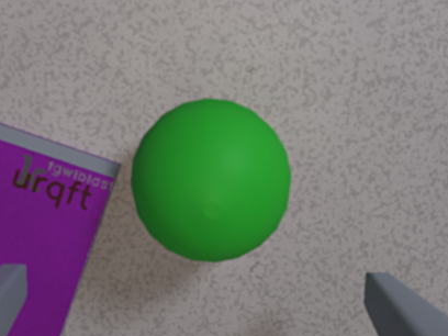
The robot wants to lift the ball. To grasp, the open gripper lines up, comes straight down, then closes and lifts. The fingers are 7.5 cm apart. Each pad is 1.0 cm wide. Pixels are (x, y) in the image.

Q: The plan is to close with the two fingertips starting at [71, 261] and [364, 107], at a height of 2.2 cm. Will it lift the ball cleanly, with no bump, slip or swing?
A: Yes
